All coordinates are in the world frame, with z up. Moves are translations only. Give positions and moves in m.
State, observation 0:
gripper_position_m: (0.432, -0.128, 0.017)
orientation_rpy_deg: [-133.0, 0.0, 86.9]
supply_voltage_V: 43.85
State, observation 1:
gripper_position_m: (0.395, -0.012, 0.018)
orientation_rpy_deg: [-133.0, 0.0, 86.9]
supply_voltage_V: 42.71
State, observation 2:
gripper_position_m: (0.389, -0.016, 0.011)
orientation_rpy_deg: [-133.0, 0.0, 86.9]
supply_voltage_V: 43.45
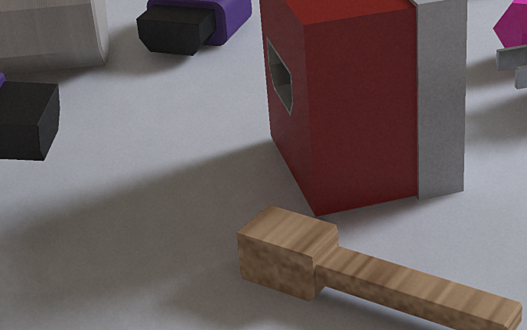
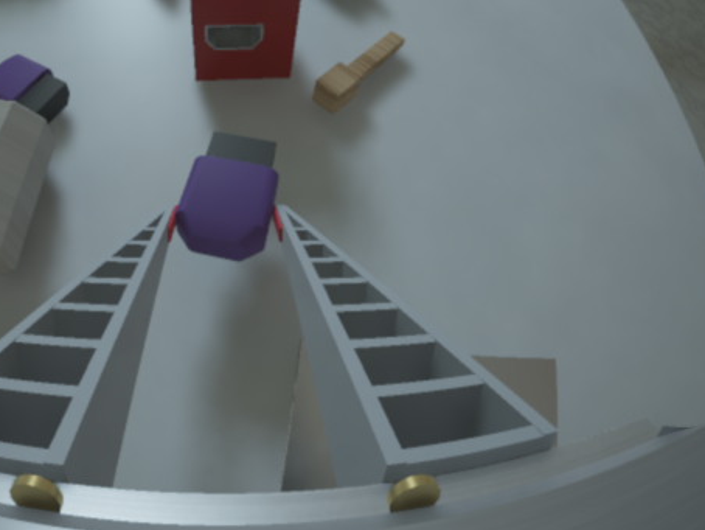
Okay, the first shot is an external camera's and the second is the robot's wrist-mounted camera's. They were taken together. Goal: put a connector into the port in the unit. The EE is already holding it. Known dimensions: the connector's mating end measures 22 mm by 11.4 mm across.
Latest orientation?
[-133.0, 0.0, 86.9]
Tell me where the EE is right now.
(0.389, -0.016, 0.011)
